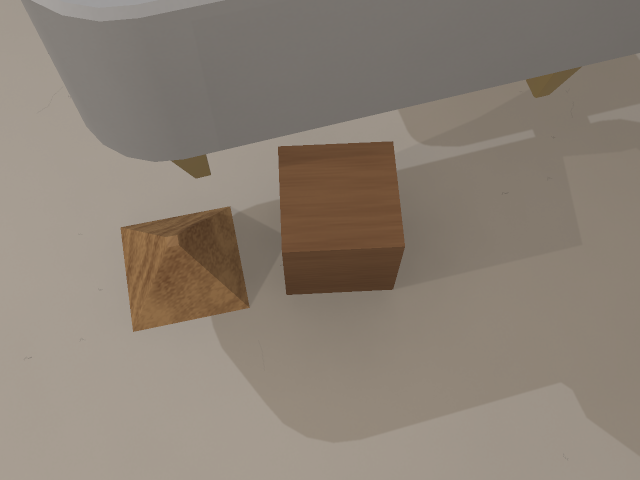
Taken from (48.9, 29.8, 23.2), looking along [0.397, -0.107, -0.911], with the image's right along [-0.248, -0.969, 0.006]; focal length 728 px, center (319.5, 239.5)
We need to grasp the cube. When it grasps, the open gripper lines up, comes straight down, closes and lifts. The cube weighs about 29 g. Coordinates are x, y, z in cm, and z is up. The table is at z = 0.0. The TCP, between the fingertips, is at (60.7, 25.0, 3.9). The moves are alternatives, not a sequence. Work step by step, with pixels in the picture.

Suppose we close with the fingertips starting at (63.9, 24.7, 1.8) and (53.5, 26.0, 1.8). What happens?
Open fingertips: (352, 82) and (400, 370)
Their height above the table: 1.8 cm
Way in: clear.
The fingers overlap it by 1.8 cm from their tips.
Width at the pads: 3.6 cm
Once gripped, the pads press on it head-on.
Weight: about 29 g
Center of mass: (337, 220), 1.3 cm horizontally from the middle of where it's gripped
The pads can hold that.
Answer: It's held firmly, and lifts cleanly.

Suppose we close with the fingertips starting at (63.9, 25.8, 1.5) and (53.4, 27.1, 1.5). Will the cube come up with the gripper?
Open fingertips: (322, 95) and (364, 383)
Their height above the table: 1.5 cm
Way in: clear.
The fingers overlap it by 2.2 cm from their tips.
Width at the pads: 3.6 cm
Once gripped, the pads press on it head-on.
Weight: about 29 g
Center of mass: (337, 220), 0.1 cm horizontally from the middle of where it's gripped
The pads can hold that.
Answer: Yes
